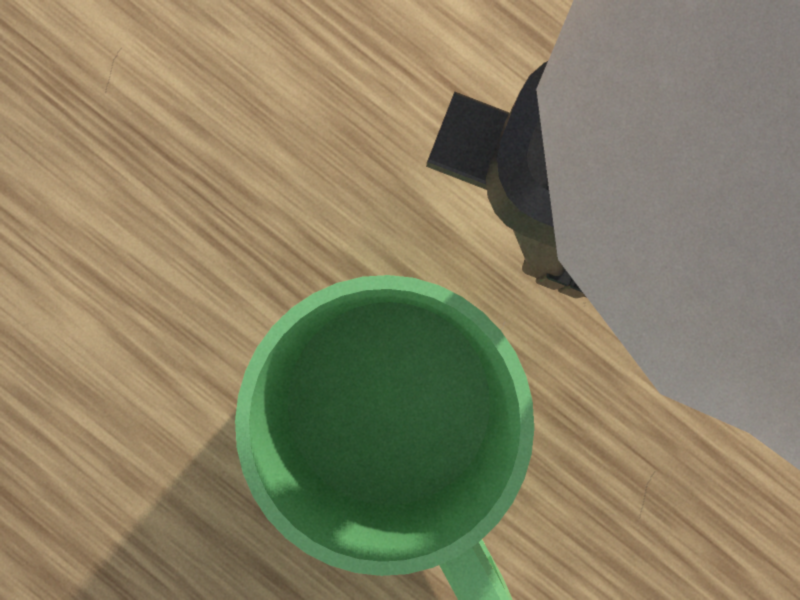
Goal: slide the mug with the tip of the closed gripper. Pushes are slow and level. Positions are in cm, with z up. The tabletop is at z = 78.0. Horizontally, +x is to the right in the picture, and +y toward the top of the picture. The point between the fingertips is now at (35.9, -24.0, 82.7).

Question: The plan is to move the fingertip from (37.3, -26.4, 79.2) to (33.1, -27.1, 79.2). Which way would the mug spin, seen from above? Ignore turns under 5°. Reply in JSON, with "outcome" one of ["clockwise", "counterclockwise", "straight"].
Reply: {"outcome": "counterclockwise"}
